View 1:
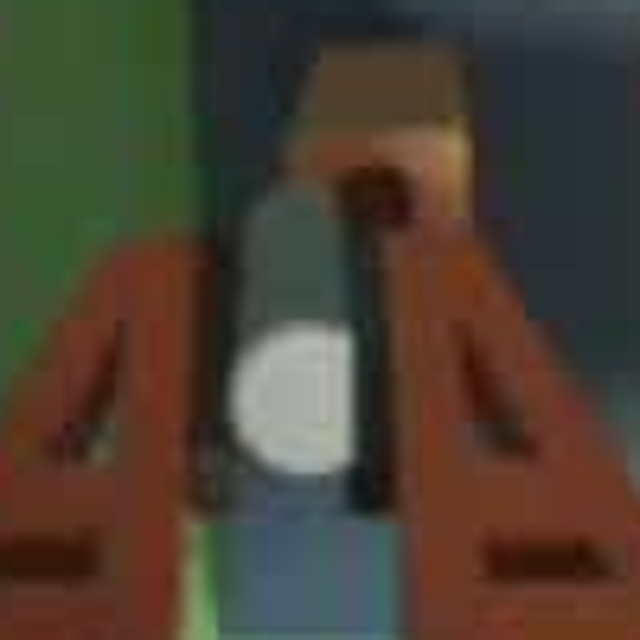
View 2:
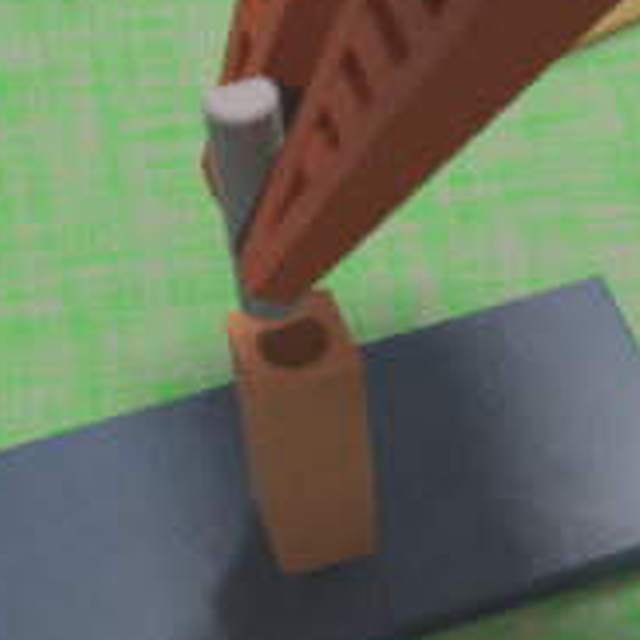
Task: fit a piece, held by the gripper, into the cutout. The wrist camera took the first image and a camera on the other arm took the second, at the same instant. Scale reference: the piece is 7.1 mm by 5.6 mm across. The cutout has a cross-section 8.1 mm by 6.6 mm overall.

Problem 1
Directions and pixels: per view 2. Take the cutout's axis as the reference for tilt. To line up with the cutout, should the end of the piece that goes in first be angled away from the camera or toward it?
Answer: away

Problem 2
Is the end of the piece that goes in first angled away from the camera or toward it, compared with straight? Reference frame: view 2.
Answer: toward

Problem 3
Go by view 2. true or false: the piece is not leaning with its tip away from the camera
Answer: true

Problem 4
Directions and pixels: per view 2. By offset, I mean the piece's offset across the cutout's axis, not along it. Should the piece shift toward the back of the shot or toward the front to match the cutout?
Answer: Toward the back

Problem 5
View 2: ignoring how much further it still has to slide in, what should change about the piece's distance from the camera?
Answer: make it farther

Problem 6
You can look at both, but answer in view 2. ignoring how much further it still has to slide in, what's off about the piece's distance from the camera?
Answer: it's too close

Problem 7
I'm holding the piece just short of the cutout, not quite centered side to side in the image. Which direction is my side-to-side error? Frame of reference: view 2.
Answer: Leftward.
